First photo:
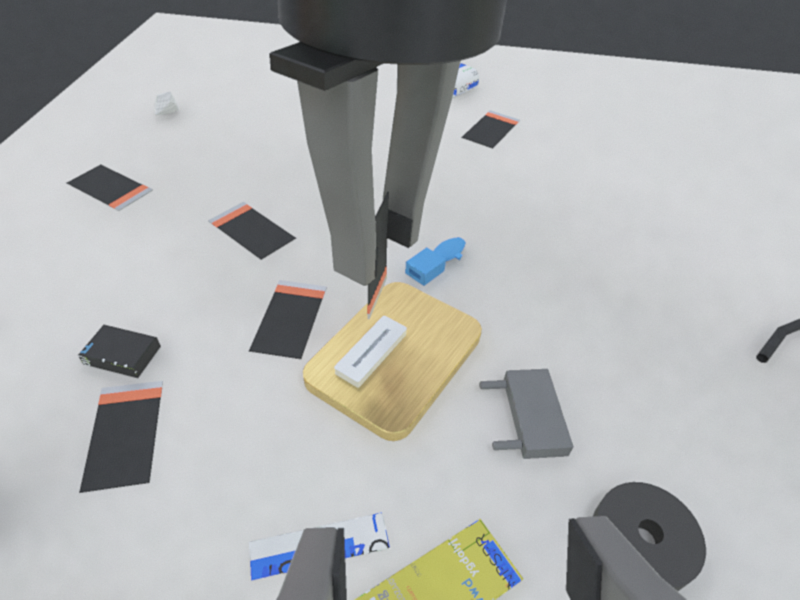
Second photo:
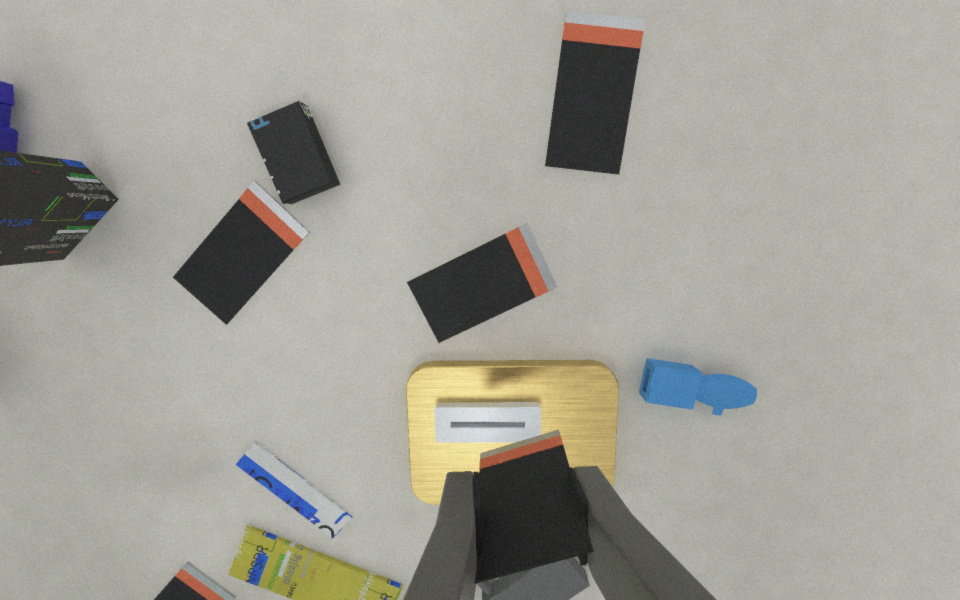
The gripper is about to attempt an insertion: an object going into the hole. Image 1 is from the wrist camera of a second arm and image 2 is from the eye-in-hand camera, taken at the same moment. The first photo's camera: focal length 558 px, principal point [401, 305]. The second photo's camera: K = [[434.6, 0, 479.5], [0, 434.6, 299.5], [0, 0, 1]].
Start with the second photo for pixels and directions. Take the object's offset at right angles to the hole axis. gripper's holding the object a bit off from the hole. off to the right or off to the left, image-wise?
to the right
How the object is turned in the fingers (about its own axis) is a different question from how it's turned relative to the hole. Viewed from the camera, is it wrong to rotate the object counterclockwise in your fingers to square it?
Yes
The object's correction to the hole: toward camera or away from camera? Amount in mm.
Away from camera, 4.8 mm.
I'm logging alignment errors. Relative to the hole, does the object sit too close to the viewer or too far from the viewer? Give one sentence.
It sits too close to the viewer.
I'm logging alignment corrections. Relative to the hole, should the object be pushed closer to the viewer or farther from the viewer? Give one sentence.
It should be pushed farther from the viewer.
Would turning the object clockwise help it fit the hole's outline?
Yes.
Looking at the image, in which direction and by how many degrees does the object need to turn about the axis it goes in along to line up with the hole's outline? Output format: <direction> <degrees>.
clockwise 18.5
